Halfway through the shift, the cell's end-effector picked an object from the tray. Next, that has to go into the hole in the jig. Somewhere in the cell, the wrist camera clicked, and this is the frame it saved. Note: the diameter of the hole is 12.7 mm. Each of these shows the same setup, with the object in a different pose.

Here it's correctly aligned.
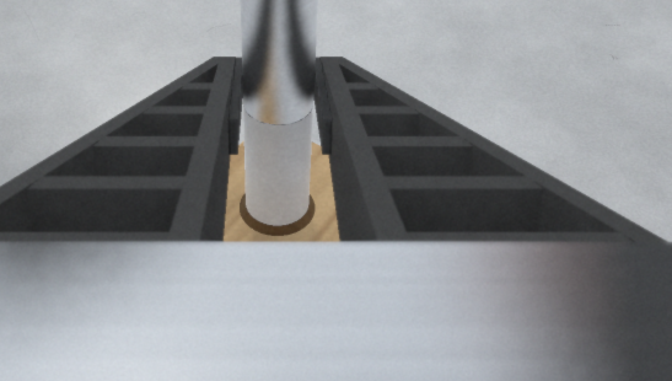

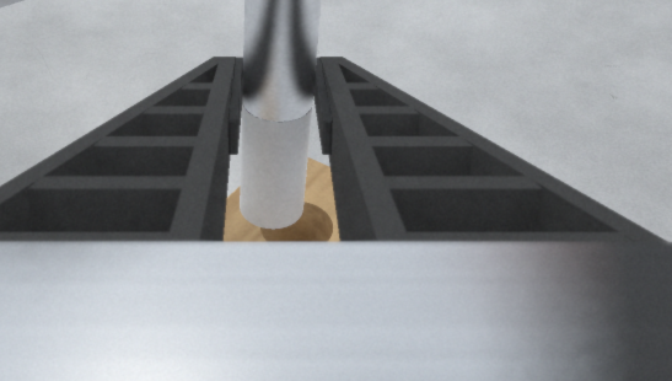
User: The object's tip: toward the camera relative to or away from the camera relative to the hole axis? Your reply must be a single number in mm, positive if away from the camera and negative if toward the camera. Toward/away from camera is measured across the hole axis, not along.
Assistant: -3.7
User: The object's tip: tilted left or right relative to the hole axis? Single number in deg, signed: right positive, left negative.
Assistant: -2

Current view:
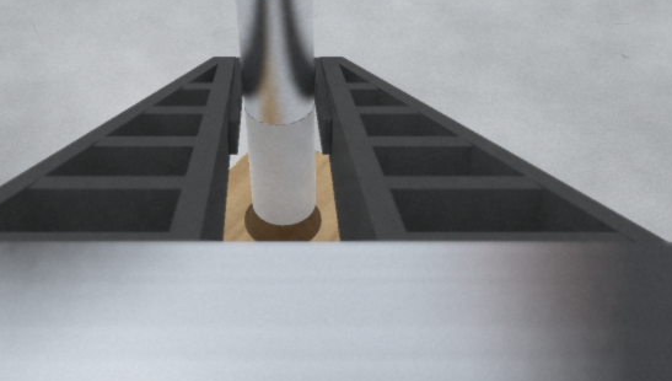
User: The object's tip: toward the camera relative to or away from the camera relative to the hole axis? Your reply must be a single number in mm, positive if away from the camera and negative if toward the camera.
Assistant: 3.0
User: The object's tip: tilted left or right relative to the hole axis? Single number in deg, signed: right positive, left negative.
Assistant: 2

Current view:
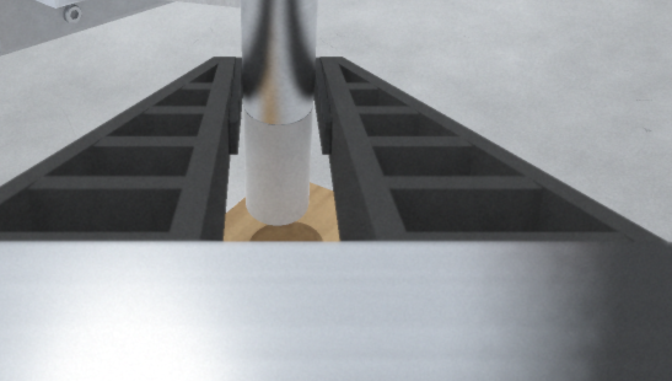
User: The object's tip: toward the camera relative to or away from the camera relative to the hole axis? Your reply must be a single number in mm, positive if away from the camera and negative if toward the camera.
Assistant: 2.2
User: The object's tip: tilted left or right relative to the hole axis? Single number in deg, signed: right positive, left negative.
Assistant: -3

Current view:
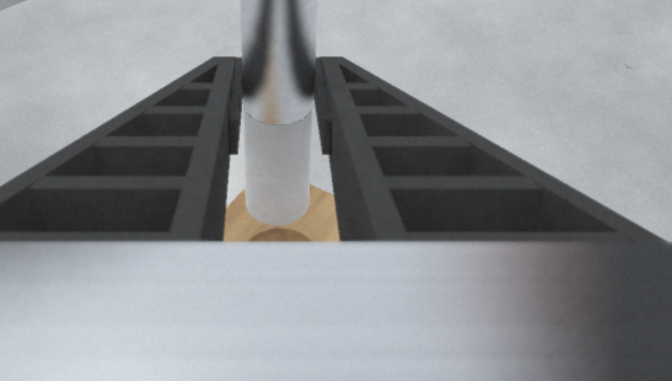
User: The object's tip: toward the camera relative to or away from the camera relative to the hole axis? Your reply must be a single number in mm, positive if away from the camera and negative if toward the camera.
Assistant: 5.0
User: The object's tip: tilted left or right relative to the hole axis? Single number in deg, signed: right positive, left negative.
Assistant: -3

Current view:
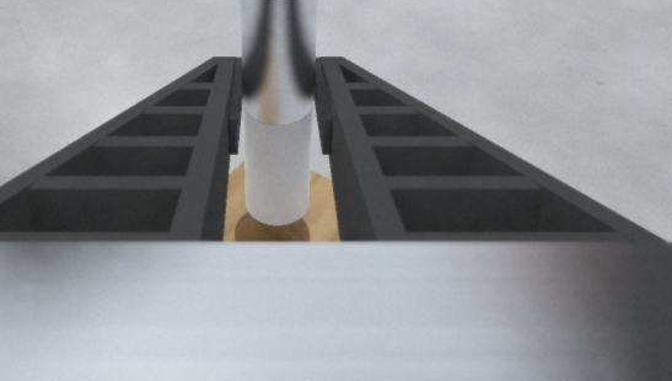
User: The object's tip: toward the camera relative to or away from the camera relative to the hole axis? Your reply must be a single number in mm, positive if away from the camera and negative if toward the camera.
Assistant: 2.5
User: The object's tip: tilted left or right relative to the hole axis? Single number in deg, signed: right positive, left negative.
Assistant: 2

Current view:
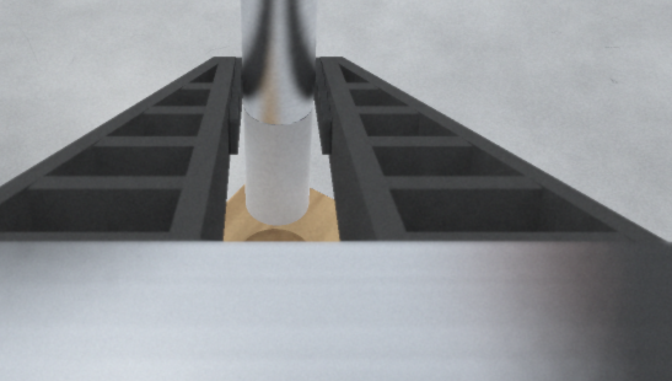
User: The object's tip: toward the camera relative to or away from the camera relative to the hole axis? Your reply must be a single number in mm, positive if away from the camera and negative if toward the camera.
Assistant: 5.4
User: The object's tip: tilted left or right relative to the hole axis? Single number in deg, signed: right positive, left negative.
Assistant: 0

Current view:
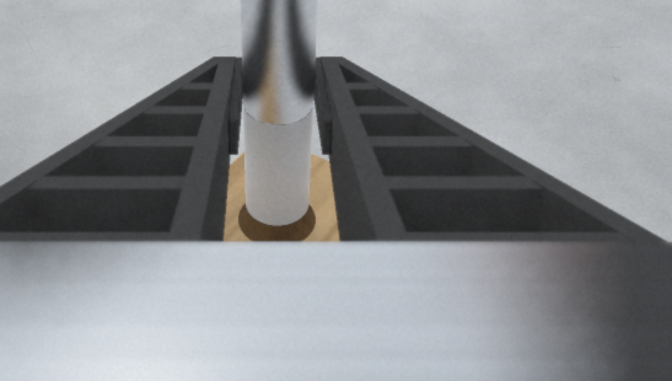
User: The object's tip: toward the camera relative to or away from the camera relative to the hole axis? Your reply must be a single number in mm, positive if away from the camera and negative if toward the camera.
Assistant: 3.2
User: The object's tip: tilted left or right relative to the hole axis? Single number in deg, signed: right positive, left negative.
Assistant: 0
